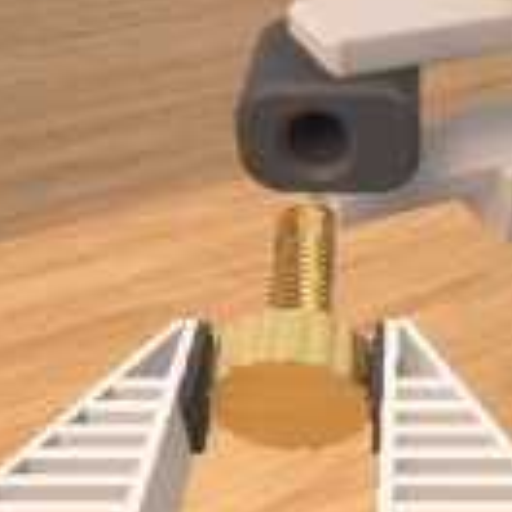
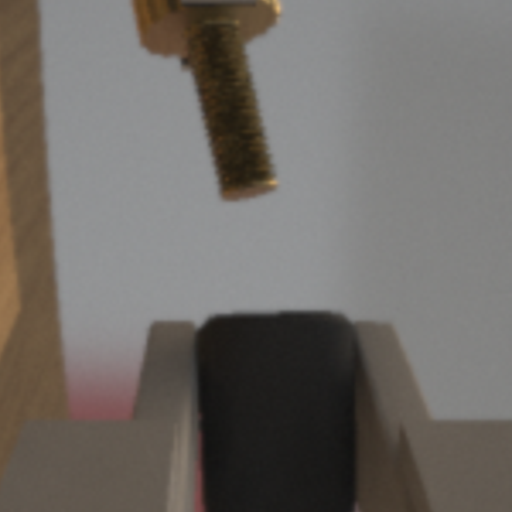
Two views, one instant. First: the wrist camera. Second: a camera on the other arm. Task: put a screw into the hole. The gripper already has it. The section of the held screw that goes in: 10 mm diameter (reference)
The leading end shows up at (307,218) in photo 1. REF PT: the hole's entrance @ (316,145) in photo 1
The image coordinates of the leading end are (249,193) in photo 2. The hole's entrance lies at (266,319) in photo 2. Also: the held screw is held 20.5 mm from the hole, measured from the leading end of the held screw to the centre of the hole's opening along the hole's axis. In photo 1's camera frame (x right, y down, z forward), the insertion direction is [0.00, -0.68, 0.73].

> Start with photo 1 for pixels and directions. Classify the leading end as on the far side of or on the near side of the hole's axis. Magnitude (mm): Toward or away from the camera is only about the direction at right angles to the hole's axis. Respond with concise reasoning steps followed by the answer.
Photo 1: leading end at (307,218), hole at (316,145)
Photo 2: leading end at (249,193), hole at (266,319)
Let g be the gap along the axis, d the offset away from photo 1's camera, and s the offset to the right in photo 1
s ≈ 0.4 mm
In photo 1 it looks 12.1 mm out along the axis: 0.5 g + 0.86 d = 12.1
In photo 2 it looks 20.5 mm out along the axis: 1.0 g - 0.01 d + 0.06 s = 20.5
Solving: g = 20.5 mm, d = 2.2 mm
=> 2.2 mm to the far side
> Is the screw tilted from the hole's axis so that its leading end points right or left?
Left
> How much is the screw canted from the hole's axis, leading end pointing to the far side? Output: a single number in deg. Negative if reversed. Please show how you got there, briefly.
If it were straight, the screw would be seen about 34° from end-on
It's seen about 45° from end-on
Its rear end leans 45 - 34 = 11° to the far side, so its leading end points to the near side
=> -11
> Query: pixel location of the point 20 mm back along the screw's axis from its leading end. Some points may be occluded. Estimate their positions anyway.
(299,310)
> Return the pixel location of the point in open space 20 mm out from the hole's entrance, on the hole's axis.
(307,206)
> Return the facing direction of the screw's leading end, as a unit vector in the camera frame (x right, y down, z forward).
[-0.01, -0.81, 0.59]
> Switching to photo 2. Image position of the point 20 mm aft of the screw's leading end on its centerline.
(223,79)
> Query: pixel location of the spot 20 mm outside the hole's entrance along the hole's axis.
(262,196)
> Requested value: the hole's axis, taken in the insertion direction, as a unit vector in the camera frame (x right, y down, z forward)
[0.03, 1.00, 0.03]
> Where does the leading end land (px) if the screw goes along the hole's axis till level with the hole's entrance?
(253,320)
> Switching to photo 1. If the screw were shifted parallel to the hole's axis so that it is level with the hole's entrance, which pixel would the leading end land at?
(317,155)
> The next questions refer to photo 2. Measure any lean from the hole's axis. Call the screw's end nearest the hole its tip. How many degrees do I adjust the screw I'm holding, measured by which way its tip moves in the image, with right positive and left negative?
-11°
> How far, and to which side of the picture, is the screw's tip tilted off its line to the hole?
11° to the right
